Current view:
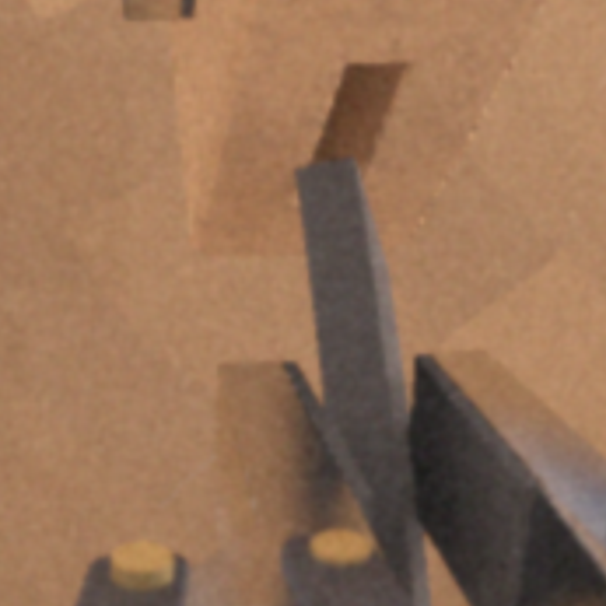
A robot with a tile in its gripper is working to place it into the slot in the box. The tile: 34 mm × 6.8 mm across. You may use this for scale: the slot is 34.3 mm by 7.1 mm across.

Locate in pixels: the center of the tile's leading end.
(346, 223)
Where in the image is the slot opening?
(347, 143)
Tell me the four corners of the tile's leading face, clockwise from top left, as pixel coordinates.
(293, 167), (354, 155), (388, 270), (339, 279)
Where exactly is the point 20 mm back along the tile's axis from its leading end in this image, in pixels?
(367, 381)
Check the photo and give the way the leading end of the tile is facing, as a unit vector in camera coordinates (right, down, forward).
[-0.02, -0.89, 0.46]
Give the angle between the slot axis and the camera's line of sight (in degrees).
62
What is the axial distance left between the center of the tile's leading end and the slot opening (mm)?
8.2
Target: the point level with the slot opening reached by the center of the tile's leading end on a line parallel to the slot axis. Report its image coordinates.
(337, 164)
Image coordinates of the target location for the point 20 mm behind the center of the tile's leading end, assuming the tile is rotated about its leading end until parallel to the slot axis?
(367, 381)
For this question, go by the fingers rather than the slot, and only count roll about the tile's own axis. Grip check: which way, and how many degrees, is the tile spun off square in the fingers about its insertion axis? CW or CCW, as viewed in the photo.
CCW 20°
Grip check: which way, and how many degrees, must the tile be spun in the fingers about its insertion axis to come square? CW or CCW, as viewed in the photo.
CW 20°
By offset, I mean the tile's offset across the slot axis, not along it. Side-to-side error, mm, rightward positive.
-1.6 mm
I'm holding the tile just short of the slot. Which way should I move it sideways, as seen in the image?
Right.
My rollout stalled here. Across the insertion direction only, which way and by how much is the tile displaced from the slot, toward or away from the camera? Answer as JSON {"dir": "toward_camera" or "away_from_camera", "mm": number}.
{"dir": "away_from_camera", "mm": 4.9}
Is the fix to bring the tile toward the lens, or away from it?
Toward the lens, 4.9 mm.
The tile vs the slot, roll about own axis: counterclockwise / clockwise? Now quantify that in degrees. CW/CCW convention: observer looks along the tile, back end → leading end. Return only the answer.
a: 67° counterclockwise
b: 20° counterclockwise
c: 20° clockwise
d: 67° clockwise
b
